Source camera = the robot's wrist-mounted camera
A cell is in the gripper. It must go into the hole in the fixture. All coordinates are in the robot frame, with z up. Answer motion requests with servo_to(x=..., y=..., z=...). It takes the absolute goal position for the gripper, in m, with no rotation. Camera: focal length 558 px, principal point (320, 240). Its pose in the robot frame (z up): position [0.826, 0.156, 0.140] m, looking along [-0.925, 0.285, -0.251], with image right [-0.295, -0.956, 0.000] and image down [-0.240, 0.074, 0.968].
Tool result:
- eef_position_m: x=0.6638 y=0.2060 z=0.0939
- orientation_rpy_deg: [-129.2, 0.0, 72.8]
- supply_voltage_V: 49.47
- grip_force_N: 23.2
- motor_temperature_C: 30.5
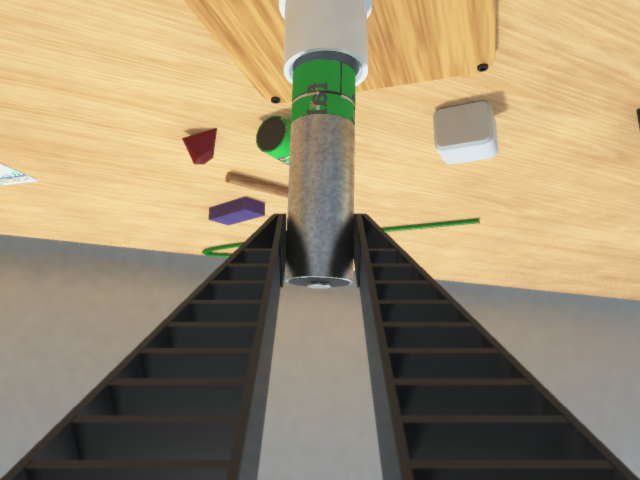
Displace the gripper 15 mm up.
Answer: servo_to(x=0.6638, y=0.2060, z=0.1089)
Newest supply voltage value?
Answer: 49.47 V
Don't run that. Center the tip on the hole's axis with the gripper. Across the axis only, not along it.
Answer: servo_to(x=0.6624, y=0.2059, z=0.0939)
